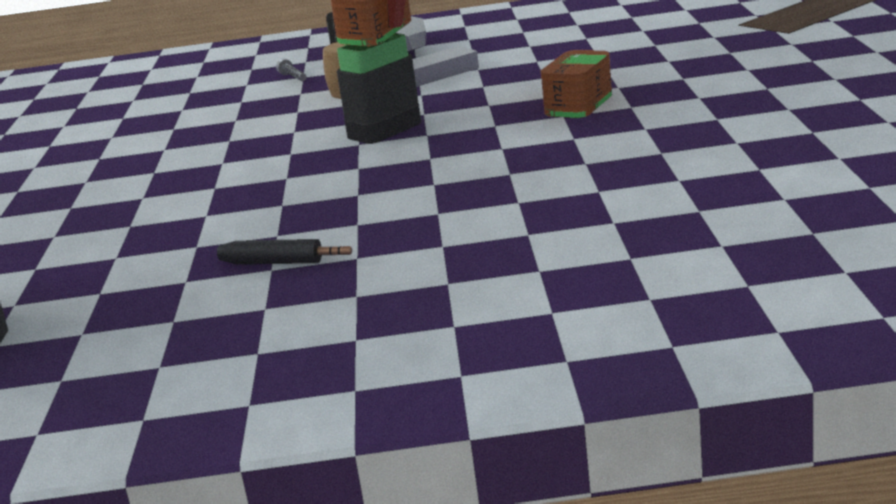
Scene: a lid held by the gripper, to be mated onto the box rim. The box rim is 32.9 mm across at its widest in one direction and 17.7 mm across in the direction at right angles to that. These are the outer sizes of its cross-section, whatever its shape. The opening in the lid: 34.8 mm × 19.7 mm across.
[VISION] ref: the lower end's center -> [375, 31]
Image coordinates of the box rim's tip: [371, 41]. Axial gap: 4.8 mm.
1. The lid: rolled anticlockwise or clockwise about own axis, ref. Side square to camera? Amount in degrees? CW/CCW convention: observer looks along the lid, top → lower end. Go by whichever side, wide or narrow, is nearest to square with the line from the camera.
Clockwise, 33°
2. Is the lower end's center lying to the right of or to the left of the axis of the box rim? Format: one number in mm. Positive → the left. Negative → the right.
-3
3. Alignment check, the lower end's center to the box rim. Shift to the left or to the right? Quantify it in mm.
Left, 3 mm
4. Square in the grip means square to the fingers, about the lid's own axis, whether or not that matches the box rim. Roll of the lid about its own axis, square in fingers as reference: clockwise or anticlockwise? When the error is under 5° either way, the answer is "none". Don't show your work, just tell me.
Anticlockwise
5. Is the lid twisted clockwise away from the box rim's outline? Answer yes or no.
No
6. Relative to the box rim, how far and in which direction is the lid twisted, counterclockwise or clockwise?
It's twisted 16° counterclockwise.
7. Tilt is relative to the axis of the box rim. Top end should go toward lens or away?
away
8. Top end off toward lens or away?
toward
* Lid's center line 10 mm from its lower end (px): [372, 11]
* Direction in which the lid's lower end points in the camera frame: [0.11, 0.86, 0.49]
